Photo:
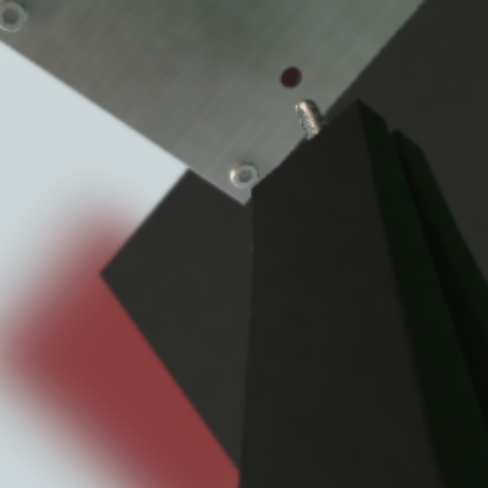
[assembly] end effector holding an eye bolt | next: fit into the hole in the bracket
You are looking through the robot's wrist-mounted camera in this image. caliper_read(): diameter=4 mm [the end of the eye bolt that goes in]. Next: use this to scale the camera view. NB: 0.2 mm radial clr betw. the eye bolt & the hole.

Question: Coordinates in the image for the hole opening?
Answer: (291, 77)
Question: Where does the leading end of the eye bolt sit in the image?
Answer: (306, 108)
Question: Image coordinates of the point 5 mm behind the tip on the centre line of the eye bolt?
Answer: (312, 121)
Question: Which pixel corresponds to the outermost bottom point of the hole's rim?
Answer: (290, 88)
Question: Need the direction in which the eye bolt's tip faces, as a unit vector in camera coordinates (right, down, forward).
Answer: [-0.09, -0.55, 0.83]
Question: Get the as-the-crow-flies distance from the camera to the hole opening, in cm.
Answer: 17.5 cm
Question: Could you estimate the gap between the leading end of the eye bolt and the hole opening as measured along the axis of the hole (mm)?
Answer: 12
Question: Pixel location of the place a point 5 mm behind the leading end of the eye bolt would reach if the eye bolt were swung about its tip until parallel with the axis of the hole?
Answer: (315, 119)
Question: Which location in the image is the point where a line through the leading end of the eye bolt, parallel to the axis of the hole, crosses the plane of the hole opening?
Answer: (286, 84)
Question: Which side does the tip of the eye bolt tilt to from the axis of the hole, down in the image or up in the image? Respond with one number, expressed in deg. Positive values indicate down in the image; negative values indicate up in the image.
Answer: -5
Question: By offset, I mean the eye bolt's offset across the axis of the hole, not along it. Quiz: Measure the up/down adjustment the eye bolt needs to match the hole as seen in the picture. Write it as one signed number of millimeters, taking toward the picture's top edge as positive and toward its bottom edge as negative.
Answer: +1 mm
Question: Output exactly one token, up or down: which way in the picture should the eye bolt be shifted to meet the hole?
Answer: up
